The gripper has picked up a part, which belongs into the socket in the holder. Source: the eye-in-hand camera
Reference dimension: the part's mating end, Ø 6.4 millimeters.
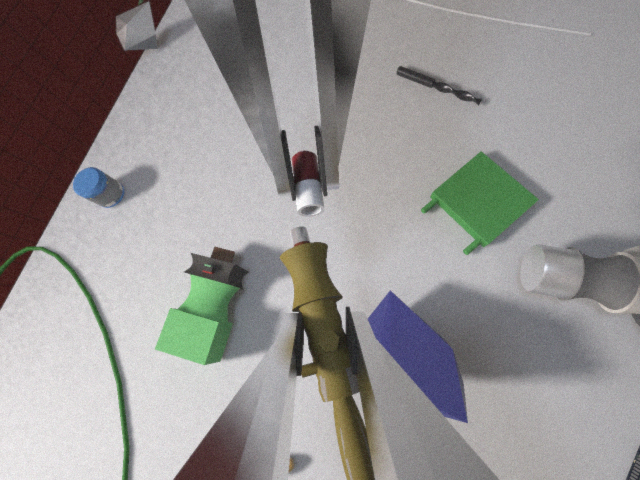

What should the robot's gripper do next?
Swing the part's back end 8° to the left, pivoting on its leading end. Move the part 6 mm to the right and 6 mm toward the viewer. Then guide it straight in.

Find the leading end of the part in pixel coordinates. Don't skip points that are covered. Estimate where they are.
[298, 230]

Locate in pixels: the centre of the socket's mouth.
[311, 210]

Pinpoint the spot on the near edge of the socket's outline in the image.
[310, 206]

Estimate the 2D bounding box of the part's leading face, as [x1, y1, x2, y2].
[289, 226, 306, 234]

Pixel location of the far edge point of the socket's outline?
[311, 214]

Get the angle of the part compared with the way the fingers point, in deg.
57°

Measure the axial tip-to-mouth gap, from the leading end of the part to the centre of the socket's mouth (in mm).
4 mm

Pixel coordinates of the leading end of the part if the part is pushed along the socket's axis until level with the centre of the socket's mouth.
[297, 219]
